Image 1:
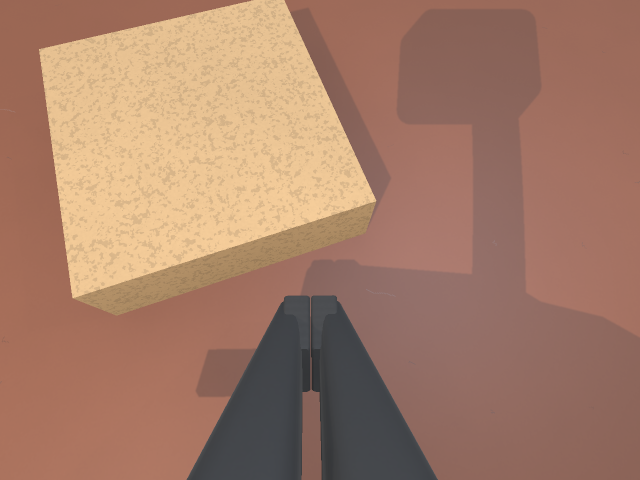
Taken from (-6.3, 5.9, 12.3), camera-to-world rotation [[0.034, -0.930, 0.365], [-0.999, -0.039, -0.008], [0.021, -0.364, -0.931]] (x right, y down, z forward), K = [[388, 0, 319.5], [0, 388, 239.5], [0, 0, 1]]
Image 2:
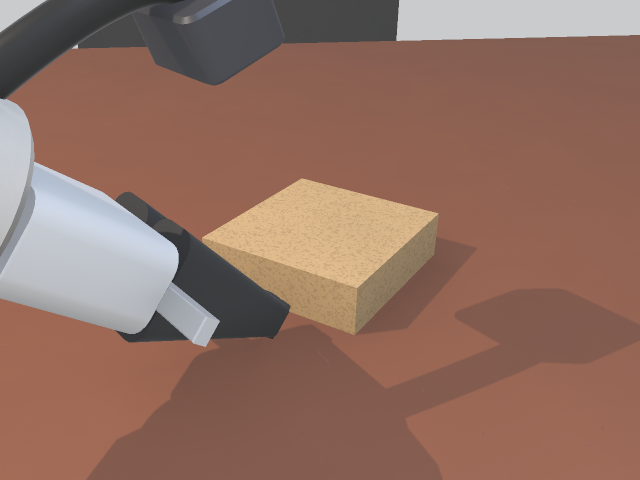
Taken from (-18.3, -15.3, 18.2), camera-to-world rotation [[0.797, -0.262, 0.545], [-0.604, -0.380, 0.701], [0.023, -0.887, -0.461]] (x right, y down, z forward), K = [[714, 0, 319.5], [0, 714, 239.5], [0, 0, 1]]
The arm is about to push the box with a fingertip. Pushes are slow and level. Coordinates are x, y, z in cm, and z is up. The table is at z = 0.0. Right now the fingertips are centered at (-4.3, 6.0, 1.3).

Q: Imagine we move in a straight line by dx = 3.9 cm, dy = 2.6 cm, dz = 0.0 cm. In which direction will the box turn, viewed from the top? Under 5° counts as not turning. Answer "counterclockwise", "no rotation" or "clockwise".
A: no rotation
